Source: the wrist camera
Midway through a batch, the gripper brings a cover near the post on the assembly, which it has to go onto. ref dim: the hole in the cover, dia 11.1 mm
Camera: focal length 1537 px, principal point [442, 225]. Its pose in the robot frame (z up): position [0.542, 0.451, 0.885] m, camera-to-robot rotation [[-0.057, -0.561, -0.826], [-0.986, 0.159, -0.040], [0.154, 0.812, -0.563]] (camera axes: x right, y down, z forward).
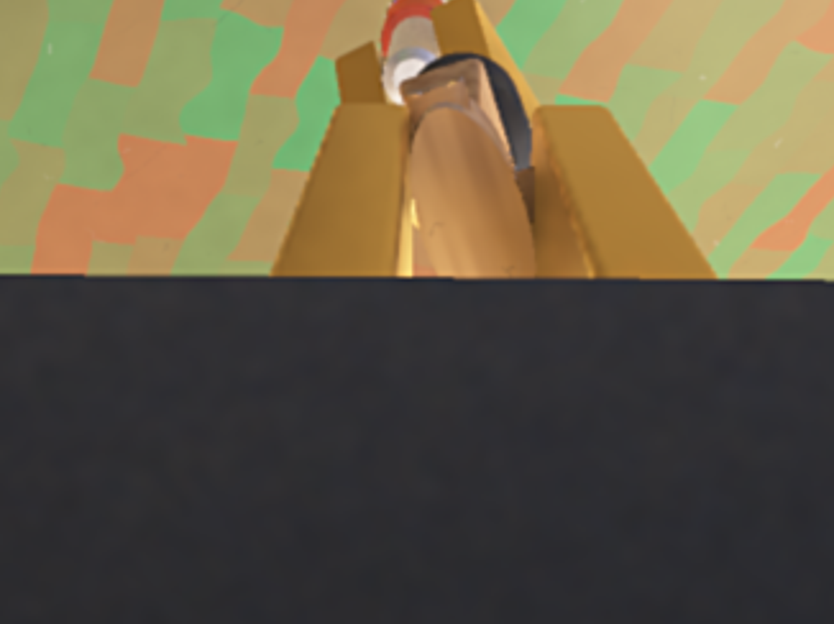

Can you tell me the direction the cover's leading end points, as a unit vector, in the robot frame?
[-0.67, -0.07, -0.74]

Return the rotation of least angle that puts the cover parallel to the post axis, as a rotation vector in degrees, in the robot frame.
[0, 0, 0]

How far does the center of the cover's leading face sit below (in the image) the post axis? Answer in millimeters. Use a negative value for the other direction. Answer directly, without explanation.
0

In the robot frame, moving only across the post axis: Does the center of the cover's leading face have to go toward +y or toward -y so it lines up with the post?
+y

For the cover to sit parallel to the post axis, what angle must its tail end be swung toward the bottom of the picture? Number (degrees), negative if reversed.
0

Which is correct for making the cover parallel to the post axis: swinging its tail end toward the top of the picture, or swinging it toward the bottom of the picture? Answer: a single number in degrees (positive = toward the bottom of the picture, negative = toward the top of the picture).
0
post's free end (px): [413, 79]
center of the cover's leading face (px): [462, 110]
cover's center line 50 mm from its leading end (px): [469, 180]
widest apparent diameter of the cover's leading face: 118 px
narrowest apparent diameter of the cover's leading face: 115 px
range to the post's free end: 26.3 cm
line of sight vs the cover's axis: 10 deg
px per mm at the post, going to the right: 5.9
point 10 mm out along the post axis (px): [412, 88]
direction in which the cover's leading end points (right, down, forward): [0.00, -0.24, 0.97]
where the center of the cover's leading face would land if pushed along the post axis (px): [459, 79]
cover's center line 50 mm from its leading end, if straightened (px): [469, 180]
